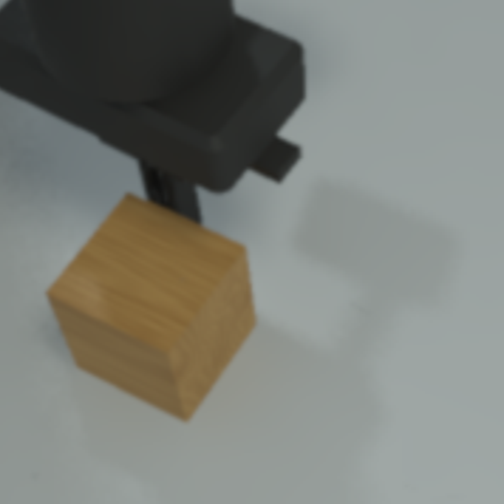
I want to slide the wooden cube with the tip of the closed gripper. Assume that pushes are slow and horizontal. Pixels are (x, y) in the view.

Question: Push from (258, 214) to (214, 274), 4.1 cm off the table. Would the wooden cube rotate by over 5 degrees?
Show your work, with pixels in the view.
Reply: In the view, it goes mostly down.
The center of mass is at (157, 309). Projected to the push's height, it's at (151, 287).
The push's line passes right of the center of mass.
Pushing down, right of the center of mass, turns it clockwise.
Answer: Yes.
